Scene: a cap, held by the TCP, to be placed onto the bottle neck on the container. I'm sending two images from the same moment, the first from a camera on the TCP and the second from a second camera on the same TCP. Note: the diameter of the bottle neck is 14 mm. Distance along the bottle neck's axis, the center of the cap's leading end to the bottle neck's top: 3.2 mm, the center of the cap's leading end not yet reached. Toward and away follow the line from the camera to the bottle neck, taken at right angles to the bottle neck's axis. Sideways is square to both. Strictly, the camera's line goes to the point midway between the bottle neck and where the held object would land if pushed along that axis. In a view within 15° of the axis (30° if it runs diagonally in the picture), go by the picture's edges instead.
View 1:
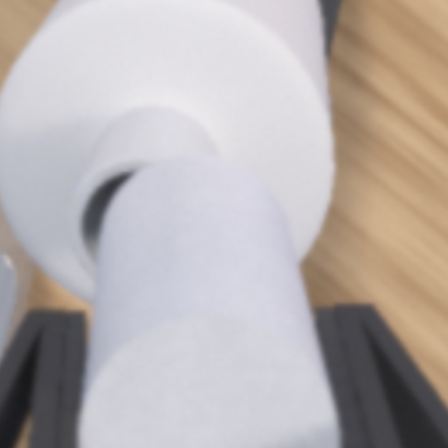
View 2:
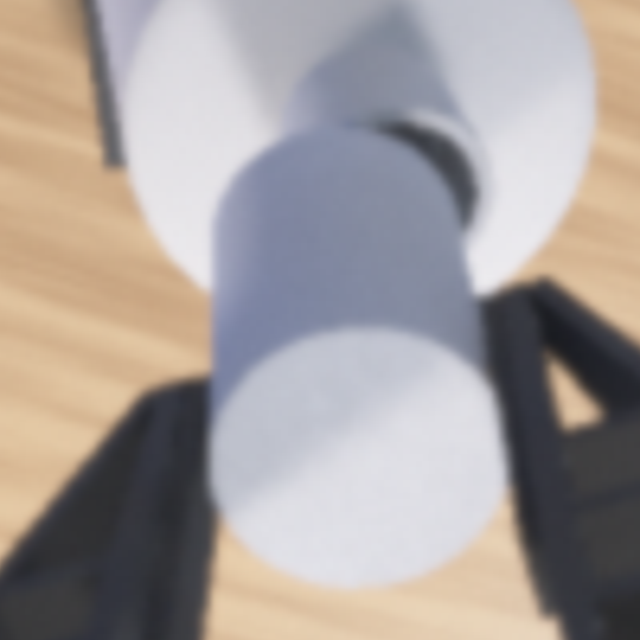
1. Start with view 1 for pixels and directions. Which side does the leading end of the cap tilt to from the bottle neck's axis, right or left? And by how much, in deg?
left, 6°

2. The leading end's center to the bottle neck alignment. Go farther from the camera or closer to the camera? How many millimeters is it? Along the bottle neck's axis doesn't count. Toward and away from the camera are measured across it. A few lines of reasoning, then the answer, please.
View 1: leading end at (195, 246), bottle neck at (140, 229)
View 2: leading end at (334, 240), bottle neck at (400, 197)
Let g be the gap along the axis, d the offset away from view 1's camera, and s the offset to the right in view 1
s ≈ 5.3 mm
In view 1 it looks 0.0 mm out along the axis: 0.44 g + 0.9 d - 0.04 s = 0.0
In view 2 it looks 0.8 mm out along the axis: 0.4 g - 0.86 d - 0.31 s = 0.8
Solving: g = 3.2 mm, d = -1.3 mm
Answer: farther, 1.3 mm

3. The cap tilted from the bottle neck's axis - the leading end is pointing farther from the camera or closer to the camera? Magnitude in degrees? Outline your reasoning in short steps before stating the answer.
If it were straight, the cap would be seen about 26° from end-on
It's seen about 24° from end-on
Its rear end leans 26 - 24 = 2° closer to the camera, so its leading end points farther from the camera
Answer: farther, 2°

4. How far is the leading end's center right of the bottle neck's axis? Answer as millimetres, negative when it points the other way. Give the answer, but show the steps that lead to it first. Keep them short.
Leading end at (195, 246), bottle neck at (140, 229)
Gap along the axis ≈ 3.2 mm
Pushed straight on, it lands at (198, 230)
Its miss has a component of 56.6 px right
Scale that way ≈ 10.63 px/mm
Offset = 56.6 / 10.63 = 5.3 mm
Answer: 5.3
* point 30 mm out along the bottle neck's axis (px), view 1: (89, 419)
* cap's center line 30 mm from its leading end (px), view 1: (208, 442)
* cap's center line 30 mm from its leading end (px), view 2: (360, 461)
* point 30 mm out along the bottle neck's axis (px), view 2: (486, 379)
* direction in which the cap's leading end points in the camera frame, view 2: [-0.04, -0.44, 0.90]
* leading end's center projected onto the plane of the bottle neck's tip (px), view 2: (328, 223)
